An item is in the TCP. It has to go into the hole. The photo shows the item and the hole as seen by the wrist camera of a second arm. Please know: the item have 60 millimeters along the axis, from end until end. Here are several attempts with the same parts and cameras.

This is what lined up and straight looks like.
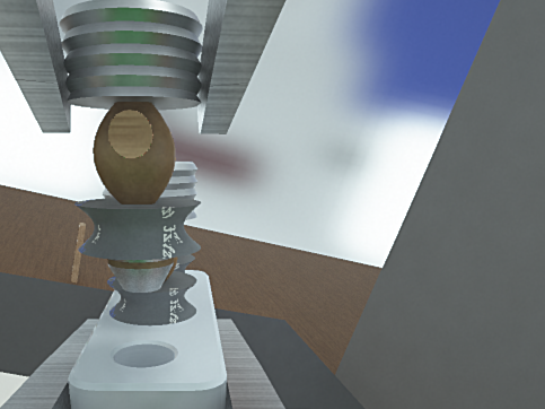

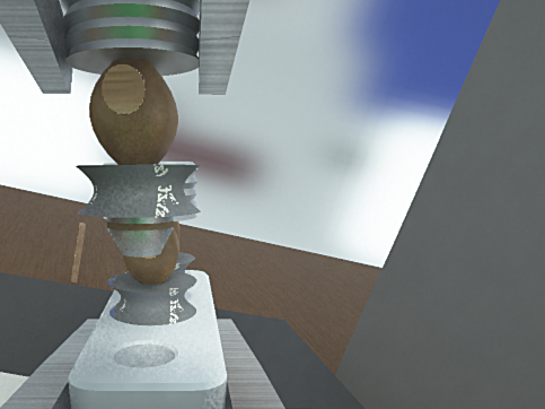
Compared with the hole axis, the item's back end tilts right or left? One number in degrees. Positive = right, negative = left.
0
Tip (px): (141, 253)
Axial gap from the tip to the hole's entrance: 27.7 mm

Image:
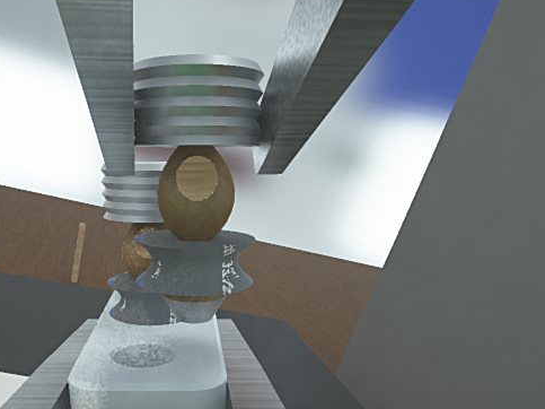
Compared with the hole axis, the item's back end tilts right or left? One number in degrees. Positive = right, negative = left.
0
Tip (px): (194, 317)
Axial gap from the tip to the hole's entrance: 10.1 mm
